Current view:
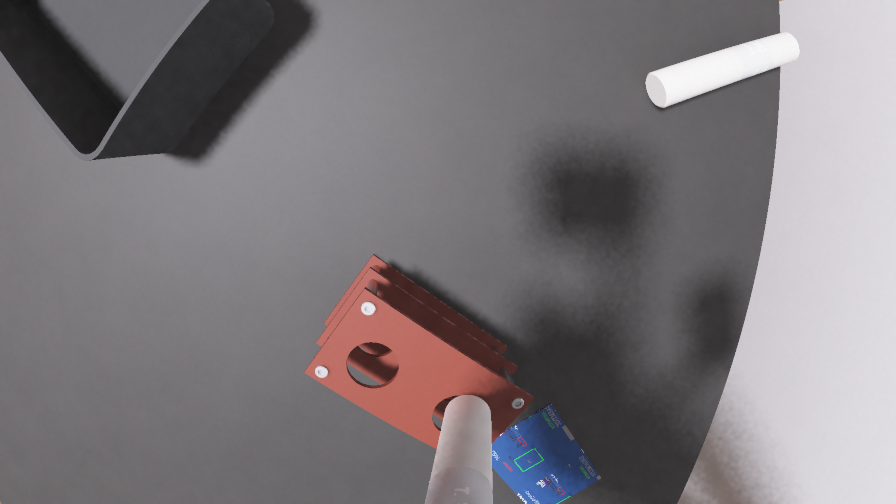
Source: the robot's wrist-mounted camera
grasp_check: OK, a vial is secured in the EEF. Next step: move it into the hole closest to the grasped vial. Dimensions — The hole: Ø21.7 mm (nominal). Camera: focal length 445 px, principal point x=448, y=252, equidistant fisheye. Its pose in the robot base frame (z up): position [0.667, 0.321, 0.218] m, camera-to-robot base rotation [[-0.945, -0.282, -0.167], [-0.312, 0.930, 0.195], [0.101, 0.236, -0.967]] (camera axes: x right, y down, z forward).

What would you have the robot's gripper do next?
Tilt the vial's rear end 8 deg right and 11 deg farther from the camera, pivoting on its tip. Shift the vial 4.8 mm left and 1.0 mm farther from the camera. Then slide it straight in.

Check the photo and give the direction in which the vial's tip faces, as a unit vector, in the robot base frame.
[-0.22, 0.10, -0.97]

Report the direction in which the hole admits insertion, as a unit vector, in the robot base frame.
[0.00, 0.00, -1.00]

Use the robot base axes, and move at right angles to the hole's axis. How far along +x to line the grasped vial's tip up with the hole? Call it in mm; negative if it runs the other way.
3.7

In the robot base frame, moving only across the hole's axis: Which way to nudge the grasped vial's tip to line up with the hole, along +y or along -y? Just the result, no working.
+y

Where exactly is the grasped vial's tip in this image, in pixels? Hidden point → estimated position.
x=467, y=414

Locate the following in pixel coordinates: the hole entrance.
x=456, y=416

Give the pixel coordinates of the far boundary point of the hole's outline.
x=461, y=434

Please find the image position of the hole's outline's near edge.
x=452, y=396

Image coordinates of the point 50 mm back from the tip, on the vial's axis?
x=461, y=476

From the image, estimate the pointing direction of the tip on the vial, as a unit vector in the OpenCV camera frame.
[0.08, -0.07, 0.99]

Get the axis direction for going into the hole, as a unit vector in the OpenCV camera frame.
[-0.10, -0.24, 0.97]

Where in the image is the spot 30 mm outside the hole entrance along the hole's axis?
x=466, y=459

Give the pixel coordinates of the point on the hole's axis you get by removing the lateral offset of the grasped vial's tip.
x=457, y=419

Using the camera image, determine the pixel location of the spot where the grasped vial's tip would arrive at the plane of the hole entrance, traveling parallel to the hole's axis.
x=467, y=411

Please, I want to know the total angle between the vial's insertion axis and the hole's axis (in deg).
14 deg
